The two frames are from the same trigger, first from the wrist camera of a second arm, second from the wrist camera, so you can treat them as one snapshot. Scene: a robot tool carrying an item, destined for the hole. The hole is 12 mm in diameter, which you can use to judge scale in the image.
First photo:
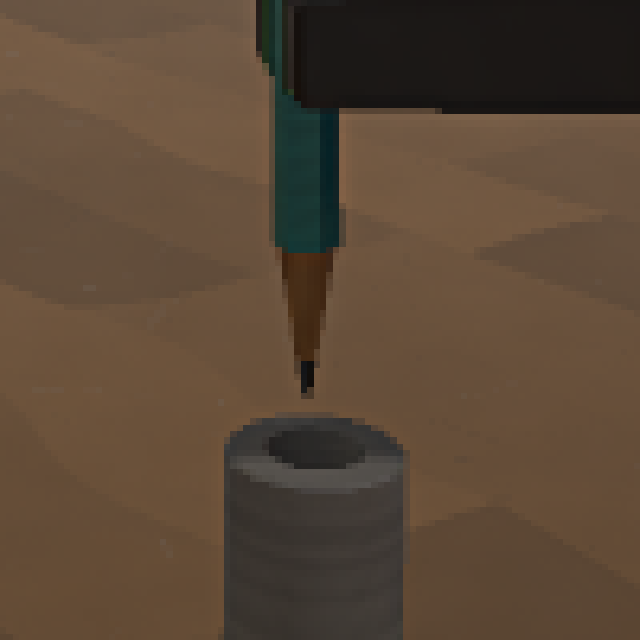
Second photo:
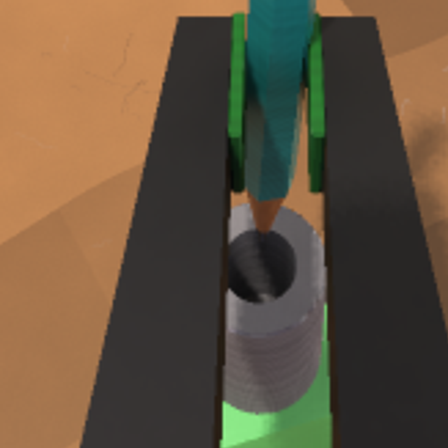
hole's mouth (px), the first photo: [315, 449]
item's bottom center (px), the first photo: [306, 397]
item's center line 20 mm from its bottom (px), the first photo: [306, 234]
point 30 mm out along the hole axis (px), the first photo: [318, 208]
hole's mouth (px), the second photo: [259, 264]
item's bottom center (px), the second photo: [262, 239]
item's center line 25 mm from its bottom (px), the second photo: [269, 152]
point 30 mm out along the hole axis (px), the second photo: [257, 165]
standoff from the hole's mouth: 6 mm
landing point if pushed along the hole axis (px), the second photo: [262, 258]
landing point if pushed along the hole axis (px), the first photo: [305, 447]

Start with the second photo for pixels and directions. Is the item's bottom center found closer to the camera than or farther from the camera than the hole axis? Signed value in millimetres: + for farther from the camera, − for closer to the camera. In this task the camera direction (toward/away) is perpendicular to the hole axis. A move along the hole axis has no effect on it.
1
